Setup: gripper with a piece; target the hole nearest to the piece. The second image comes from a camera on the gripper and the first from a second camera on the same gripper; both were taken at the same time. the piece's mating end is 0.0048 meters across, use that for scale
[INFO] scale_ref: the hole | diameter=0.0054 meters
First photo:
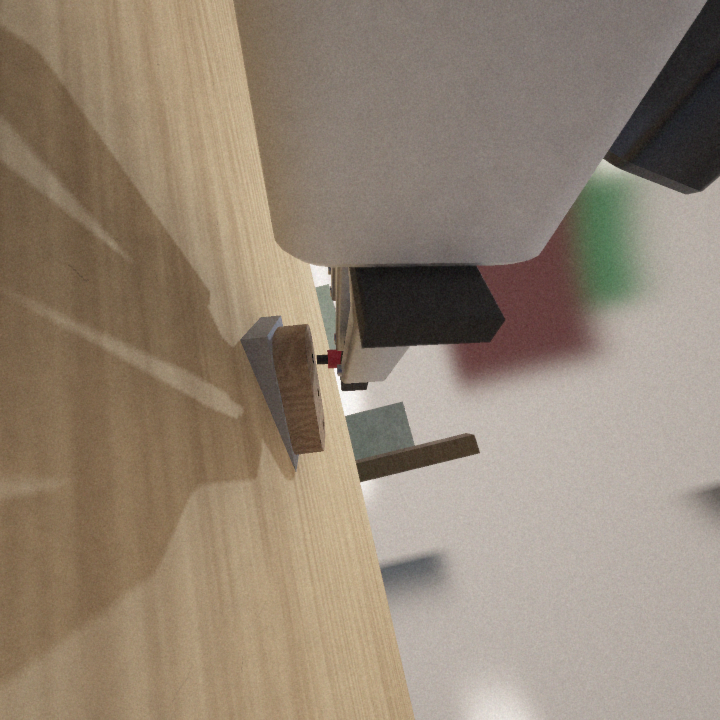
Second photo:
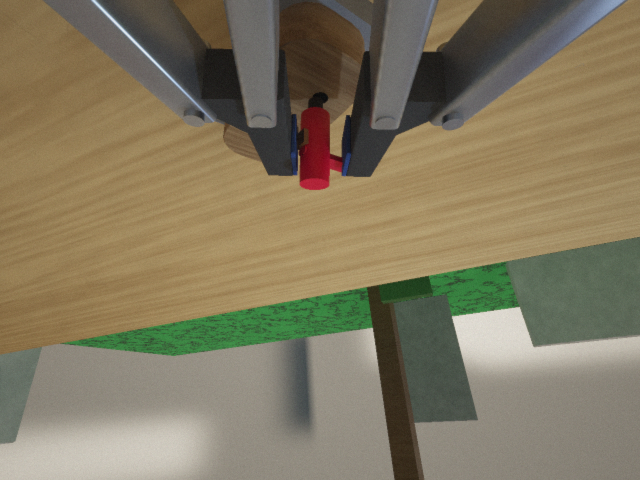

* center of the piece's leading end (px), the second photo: (315, 101)
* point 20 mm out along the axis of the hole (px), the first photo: (352, 354)
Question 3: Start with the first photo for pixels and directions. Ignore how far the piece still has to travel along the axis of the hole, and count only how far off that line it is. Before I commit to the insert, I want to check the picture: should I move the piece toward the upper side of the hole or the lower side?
Move it toward the upper side in the picture.
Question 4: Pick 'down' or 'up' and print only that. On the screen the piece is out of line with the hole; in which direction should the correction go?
up
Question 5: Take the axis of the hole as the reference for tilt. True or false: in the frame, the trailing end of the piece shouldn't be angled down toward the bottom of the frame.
True
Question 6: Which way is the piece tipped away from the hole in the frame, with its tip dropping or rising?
rising
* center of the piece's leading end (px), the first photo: (316, 359)
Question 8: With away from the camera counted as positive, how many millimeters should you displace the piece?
1.6 mm
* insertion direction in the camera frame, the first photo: [-0.99, 0.11, -0.04]
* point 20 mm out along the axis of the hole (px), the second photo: (319, 149)
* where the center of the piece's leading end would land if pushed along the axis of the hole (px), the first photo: (312, 360)
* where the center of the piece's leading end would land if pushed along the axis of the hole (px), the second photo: (315, 96)
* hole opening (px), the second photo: (320, 98)
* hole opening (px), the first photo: (312, 358)
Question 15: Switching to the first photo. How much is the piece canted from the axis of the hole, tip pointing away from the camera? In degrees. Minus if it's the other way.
-5
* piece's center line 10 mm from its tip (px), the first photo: (336, 358)
